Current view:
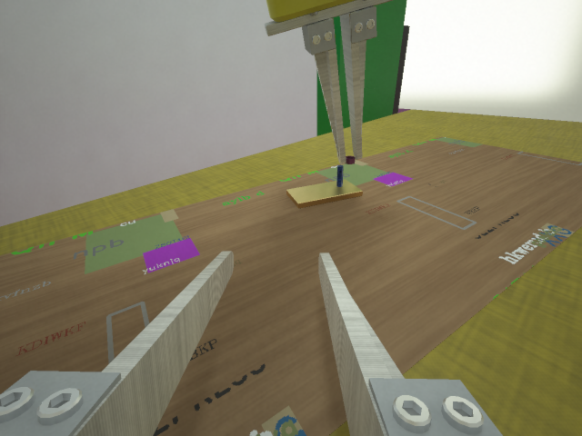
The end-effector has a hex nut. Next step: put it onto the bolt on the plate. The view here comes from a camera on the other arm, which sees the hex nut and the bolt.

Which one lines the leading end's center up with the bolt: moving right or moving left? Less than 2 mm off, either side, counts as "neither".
left

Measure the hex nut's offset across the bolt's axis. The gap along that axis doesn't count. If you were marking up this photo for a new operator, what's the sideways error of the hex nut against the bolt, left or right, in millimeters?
Right, 8.2 mm

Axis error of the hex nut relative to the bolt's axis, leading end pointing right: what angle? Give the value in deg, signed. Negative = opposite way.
-1

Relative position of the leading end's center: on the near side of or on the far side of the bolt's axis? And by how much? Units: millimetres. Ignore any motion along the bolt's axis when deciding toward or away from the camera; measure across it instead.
Hard to tell from this view: somewhere between 11.0 mm to the near side and 1.0 mm to the far side. A closer look or another angle would help.
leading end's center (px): (349, 162)
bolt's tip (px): (340, 165)
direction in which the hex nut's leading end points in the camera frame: [0.03, 0.86, 0.52]
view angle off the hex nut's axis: 71 degrees
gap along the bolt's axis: 3.5 mm
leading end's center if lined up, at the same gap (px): (340, 162)
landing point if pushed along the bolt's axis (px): (349, 166)
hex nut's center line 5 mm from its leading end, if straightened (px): (349, 157)
